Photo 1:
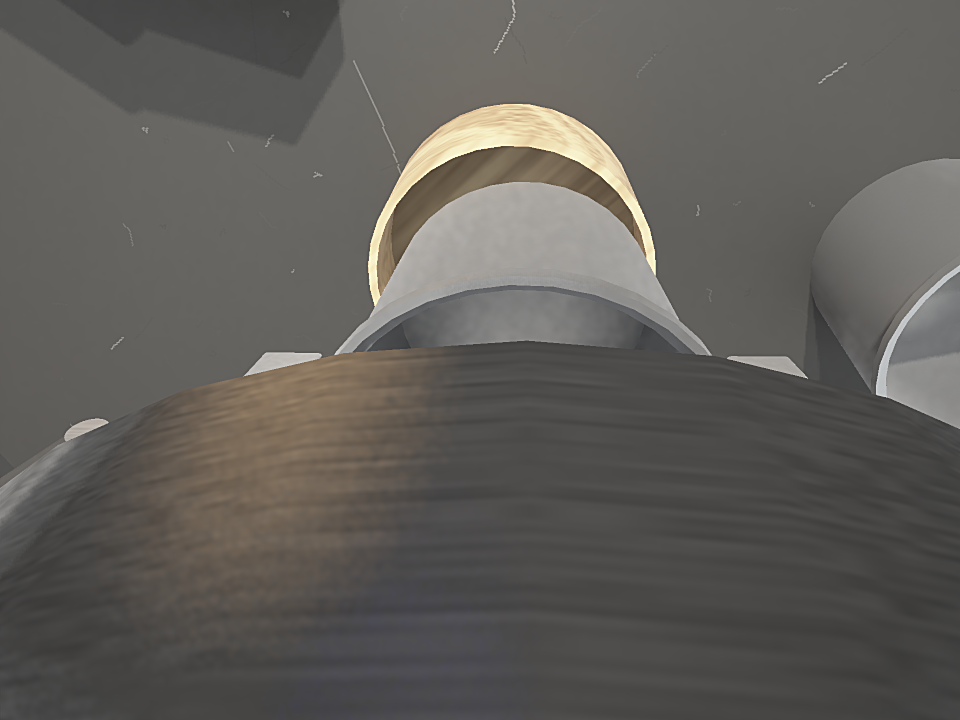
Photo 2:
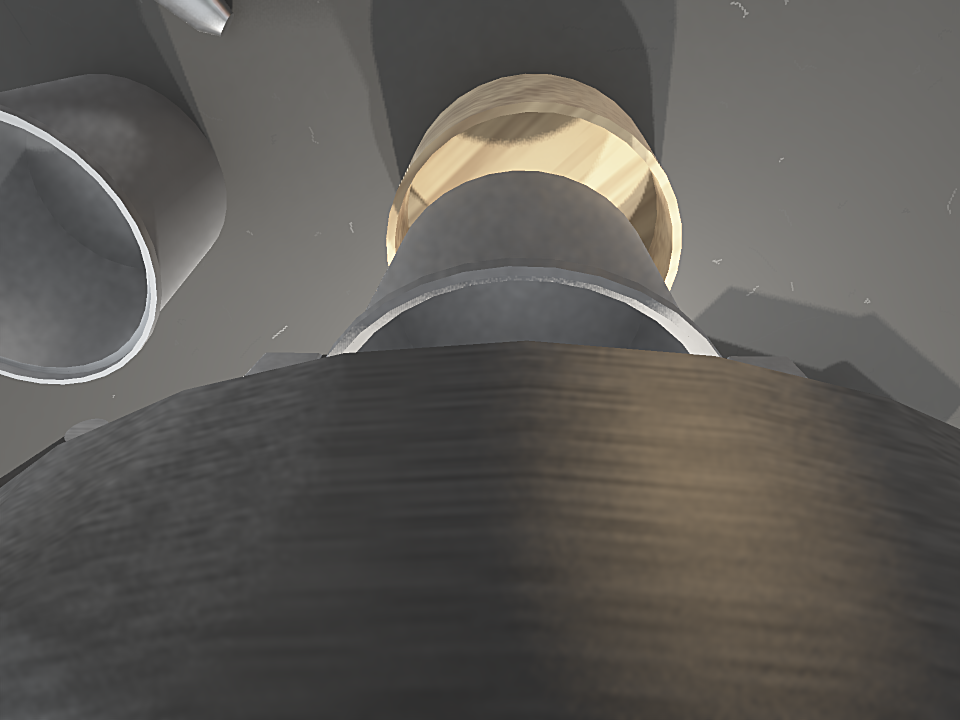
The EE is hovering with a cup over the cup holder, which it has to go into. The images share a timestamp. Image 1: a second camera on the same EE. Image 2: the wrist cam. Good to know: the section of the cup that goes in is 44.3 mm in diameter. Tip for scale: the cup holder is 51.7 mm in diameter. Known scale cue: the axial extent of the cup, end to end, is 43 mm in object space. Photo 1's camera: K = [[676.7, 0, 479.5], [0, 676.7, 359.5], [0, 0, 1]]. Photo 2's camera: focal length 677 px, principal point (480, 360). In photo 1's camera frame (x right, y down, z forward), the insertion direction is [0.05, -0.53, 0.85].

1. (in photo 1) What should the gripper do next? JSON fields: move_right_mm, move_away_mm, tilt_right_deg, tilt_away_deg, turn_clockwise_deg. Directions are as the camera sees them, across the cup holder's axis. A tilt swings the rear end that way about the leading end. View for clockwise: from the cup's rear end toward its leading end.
{"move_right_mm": -2.2, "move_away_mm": 1.9, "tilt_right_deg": 0, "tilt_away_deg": 0, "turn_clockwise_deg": 0}
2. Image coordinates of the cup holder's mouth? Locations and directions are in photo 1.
(510, 282)
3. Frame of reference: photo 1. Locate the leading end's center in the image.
(521, 308)
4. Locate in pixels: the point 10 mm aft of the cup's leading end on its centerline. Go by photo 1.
(521, 337)
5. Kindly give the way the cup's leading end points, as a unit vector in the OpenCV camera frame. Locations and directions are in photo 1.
[0.06, -0.53, 0.85]
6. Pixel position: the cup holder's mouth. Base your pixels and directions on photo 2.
(531, 255)
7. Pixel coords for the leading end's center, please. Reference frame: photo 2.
(520, 298)
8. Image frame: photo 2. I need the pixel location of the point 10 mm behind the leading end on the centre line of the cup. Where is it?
(520, 327)
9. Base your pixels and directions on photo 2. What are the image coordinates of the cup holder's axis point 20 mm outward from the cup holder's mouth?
(533, 304)
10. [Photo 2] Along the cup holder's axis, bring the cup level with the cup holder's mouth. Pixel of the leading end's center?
(520, 264)
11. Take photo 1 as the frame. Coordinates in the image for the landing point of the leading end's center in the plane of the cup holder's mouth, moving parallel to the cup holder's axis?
(521, 273)
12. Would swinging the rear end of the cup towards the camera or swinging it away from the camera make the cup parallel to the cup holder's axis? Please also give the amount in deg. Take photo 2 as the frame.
0 deg
